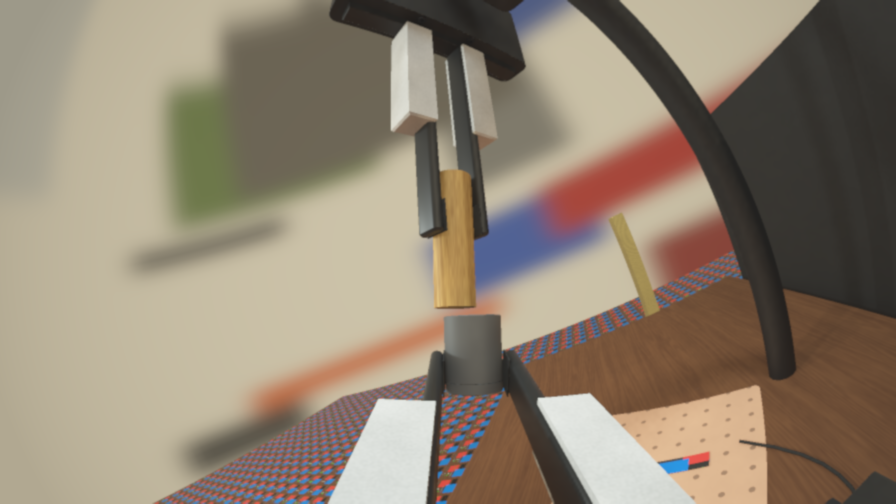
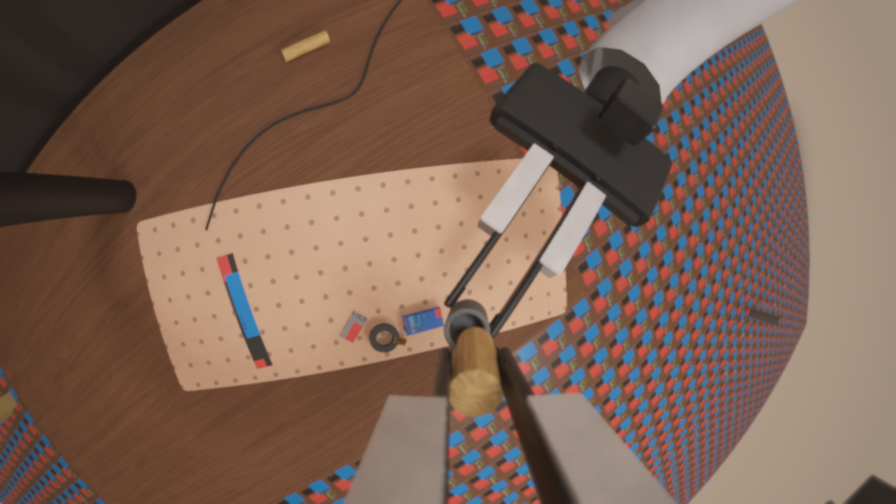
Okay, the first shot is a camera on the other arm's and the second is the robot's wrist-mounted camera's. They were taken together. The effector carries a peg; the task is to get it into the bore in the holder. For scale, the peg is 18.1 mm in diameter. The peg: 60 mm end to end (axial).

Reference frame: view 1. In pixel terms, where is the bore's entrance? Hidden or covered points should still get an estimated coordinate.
(472, 316)
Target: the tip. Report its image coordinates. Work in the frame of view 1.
(455, 307)
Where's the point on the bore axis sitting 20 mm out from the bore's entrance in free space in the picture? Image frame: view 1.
(470, 269)
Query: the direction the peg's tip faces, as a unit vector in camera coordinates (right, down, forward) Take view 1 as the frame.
[0.02, 0.97, -0.24]
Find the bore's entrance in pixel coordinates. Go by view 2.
(466, 331)
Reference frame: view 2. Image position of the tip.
(475, 344)
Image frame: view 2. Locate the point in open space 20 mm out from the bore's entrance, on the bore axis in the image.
(465, 341)
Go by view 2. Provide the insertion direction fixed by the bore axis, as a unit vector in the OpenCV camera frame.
[0.07, -0.02, 1.00]
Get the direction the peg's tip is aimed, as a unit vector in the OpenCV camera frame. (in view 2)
[0.07, -0.02, 1.00]
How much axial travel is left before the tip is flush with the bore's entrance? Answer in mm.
3.9 mm
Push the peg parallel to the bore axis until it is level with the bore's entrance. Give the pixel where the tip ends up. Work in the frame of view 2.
(475, 342)
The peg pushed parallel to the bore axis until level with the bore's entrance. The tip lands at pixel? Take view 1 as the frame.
(455, 316)
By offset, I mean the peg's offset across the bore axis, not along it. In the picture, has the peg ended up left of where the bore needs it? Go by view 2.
No
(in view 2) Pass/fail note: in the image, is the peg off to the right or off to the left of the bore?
Off to the right
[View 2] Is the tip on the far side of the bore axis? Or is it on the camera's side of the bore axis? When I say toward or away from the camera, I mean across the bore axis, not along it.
far side
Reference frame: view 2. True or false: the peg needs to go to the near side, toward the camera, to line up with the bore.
True
